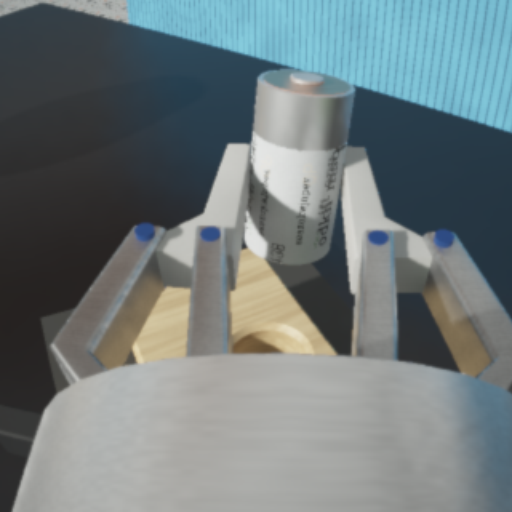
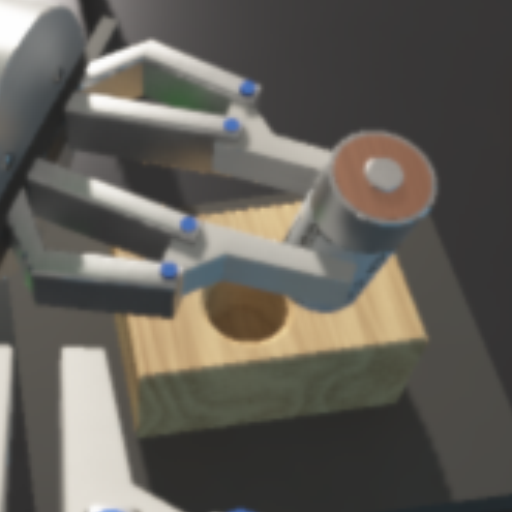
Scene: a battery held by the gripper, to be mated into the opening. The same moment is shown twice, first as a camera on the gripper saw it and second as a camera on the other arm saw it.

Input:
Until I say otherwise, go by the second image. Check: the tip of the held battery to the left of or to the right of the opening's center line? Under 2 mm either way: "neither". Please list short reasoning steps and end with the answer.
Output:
Tip at [318, 272], opening at [247, 304]
Gap along the axis ≈ 35.5 mm
Pushed straight in, it lands at [298, 337]
Its miss has a component of 57.8 px to the right
Scale that way ≈ 3.23 px/mm
Offset = 57.8 / 3.23 = 17.9 mm
Answer: right

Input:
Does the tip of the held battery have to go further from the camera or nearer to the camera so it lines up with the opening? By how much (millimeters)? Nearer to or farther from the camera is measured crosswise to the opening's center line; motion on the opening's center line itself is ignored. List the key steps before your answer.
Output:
The second image: tip at [318, 272], opening at [247, 304]
The first image: tip at [287, 240], opening at [267, 357]
Let g be the gap along the axis, d the offset away from the second image's camera, and s the offset to the right in the second image
s ≈ 17.9 mm
In the second image it looks 12.9 mm out along the axis: 0.56 g + 0.83 d - 0.04 s = 12.9
In the first image it looks 7.3 mm across the axis (right is positive): -1.0 d = 7.3
Solving: g = 35.1 mm, d = -7.3 mm
Answer: further, 7.3 mm
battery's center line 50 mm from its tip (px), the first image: [306, 81]
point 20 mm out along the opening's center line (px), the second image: [254, 268]
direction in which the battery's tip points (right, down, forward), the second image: [-0.06, 0.41, 0.91]
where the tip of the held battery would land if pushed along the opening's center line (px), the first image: [286, 315]

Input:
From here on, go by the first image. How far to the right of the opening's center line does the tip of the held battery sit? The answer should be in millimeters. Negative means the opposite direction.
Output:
6.7

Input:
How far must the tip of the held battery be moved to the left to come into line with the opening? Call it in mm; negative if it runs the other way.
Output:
6.7
